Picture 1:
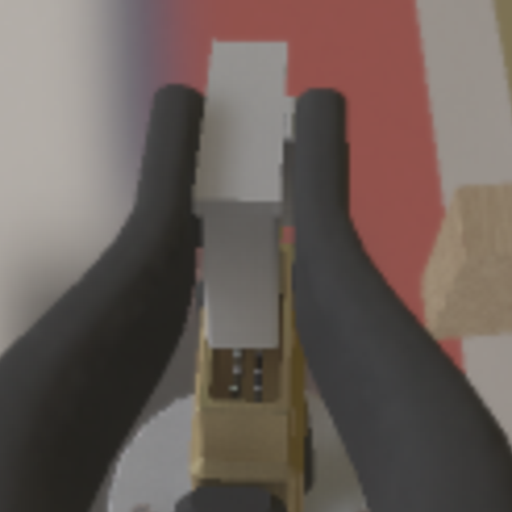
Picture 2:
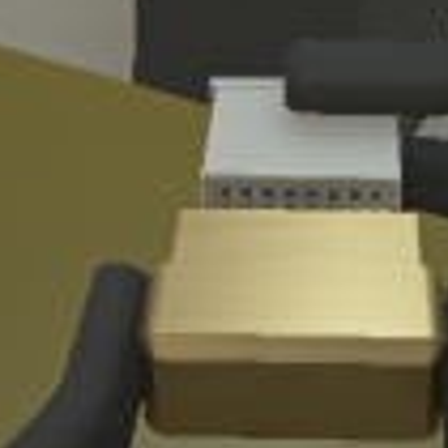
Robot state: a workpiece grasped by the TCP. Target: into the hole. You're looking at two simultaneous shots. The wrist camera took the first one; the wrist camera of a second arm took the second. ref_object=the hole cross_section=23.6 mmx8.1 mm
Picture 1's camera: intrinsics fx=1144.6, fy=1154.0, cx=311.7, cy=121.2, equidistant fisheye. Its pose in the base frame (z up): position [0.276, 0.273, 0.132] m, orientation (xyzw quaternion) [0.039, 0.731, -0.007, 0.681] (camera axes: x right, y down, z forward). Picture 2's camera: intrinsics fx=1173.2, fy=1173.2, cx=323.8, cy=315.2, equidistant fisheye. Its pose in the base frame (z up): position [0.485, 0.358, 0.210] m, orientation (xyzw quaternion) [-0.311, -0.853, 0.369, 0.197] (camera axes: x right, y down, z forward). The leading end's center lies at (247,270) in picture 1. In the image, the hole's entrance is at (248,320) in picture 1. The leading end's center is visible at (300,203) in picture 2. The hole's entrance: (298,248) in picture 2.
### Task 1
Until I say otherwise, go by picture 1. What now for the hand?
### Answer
It's lined up and straight, so guide it straight in.
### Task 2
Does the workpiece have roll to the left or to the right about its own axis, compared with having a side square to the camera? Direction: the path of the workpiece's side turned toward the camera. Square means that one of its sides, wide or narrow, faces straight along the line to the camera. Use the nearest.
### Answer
left
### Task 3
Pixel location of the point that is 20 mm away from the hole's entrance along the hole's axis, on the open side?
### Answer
(245,196)
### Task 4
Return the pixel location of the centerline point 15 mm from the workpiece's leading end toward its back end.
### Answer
(245,170)
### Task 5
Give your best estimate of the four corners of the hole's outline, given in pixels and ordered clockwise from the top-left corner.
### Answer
(221,247), (285,249), (280,402), (207,400)
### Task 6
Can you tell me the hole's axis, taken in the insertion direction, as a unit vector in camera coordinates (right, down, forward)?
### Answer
[-0.02, 0.77, 0.64]
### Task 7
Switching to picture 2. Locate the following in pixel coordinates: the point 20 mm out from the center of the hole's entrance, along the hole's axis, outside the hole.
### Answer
(303,151)
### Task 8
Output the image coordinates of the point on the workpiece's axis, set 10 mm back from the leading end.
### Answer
(302,156)
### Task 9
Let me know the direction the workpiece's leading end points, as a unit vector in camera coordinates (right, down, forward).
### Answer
[-0.01, 0.65, -0.76]
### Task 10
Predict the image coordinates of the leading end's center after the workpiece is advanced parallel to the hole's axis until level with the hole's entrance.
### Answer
(298,248)
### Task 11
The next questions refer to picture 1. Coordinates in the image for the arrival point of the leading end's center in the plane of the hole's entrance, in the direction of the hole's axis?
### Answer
(248,320)
